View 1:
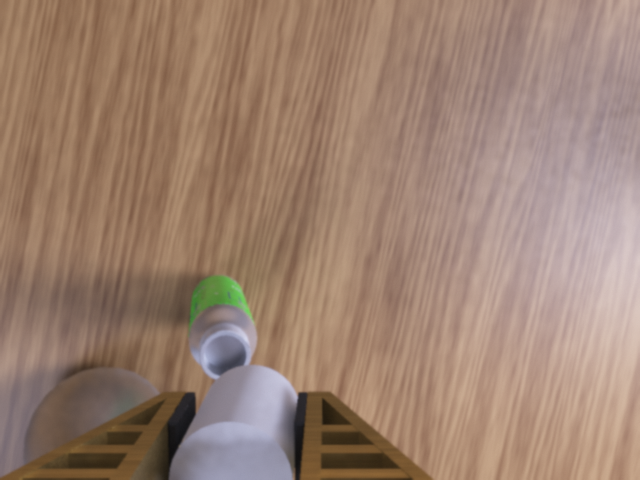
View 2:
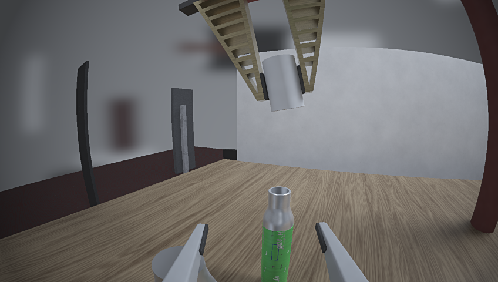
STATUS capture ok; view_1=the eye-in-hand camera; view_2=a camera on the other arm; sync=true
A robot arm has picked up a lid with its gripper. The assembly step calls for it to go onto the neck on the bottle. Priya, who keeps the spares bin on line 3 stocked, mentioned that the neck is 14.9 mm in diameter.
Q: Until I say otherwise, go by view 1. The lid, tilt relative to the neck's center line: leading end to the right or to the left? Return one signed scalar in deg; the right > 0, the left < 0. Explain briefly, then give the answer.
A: Leading end at [251, 411]
30 mm back along its center line: [232, 477]
If it were straight, that would be at [264, 470]
The difference has a component of 32.8 px to the left
At about 5.99 px/mm, that's 32.8 / 5.99 = 5.5 mm
Its tail end leans asin(5.5 / 30) = 11° that way, so its leading end points to the right
Answer: 11
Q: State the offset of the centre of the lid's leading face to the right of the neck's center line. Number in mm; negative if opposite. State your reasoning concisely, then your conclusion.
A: Leading end at [251, 411], neck at [225, 356]
Gap along the axis ≈ 52.0 mm
Pushed straight on, it lands at [238, 351]
Its miss has a component of 13.6 px to the right
Scale that way ≈ 3.49 px/mm
Offset = 13.6 / 3.49 = 3.9 mm
Answer: 3.9
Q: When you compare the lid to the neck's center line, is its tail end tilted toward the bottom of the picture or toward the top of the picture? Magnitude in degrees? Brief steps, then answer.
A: Leading end at [251, 411]
30 mm back along its center line: [232, 477]
If it were straight, that would be at [264, 470]
The difference has a component of 5.4 px toward the bottom of the picture
At about 5.77 px/mm, that's 5.4 / 5.77 = 0.9 mm
Its tail end leans asin(0.9 / 30) = 2° that way, so its leading end points toward the top of the picture
Answer: down, 2 degrees
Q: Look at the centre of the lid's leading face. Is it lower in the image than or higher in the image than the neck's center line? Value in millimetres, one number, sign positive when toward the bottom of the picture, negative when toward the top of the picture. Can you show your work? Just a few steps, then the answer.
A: Leading end at [251, 411], neck at [225, 356]
Gap along the axis ≈ 52.0 mm
Pushed straight on, it lands at [238, 351]
Its miss has a component of 4.0 px toward the top of the picture
Scale that way ≈ 3.41 px/mm
Offset = 4.0 / 3.41 = 1.2 mm
Answer: -1.2
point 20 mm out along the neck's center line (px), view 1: [227, 375]
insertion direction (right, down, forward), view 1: [-0.17, -0.08, 0.98]
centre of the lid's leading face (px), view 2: [288, 109]
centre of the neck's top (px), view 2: [279, 190]
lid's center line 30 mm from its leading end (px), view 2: [278, 61]
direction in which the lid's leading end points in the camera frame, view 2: [0.19, 0.97, 0.14]
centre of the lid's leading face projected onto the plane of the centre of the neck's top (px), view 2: [285, 190]
